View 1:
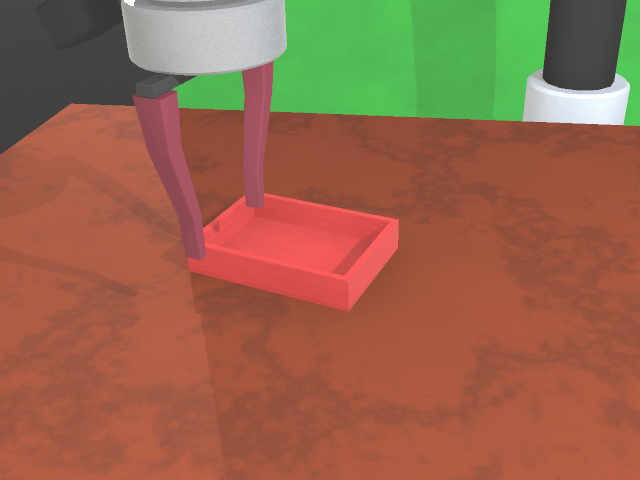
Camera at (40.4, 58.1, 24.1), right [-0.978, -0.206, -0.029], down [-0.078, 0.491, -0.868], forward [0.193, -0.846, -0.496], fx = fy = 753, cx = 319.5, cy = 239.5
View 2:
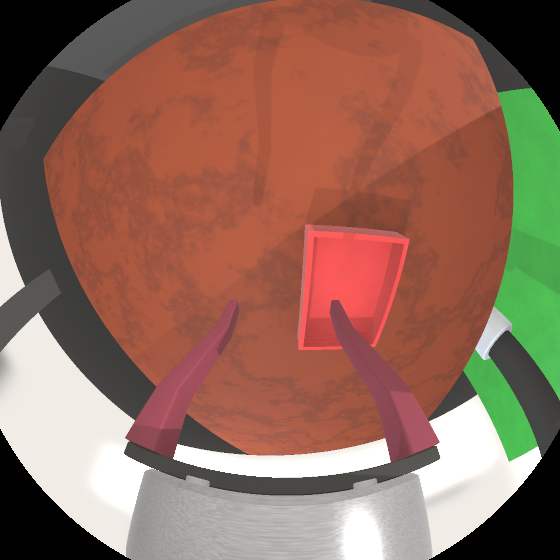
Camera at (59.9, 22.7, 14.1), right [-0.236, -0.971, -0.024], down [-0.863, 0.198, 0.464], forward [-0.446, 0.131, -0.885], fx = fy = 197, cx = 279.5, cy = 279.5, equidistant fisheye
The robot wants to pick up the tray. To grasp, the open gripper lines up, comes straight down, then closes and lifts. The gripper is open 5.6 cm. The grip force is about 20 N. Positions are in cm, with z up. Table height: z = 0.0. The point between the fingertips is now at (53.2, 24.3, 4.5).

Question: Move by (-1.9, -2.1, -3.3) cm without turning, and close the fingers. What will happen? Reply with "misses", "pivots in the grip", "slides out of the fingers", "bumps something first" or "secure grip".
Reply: secure grip

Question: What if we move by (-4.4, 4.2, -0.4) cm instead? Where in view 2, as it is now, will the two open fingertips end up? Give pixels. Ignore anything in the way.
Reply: (212, 354) and (280, 358)

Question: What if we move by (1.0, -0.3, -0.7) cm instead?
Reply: (240, 284) and (331, 285)

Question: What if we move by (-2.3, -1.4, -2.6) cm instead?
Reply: (273, 307) and (344, 307)

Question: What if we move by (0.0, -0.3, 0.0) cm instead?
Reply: (243, 305) and (335, 305)

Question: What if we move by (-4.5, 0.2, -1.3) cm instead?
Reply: (259, 342) and (329, 342)

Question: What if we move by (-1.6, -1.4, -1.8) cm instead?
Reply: (268, 306) and (345, 306)
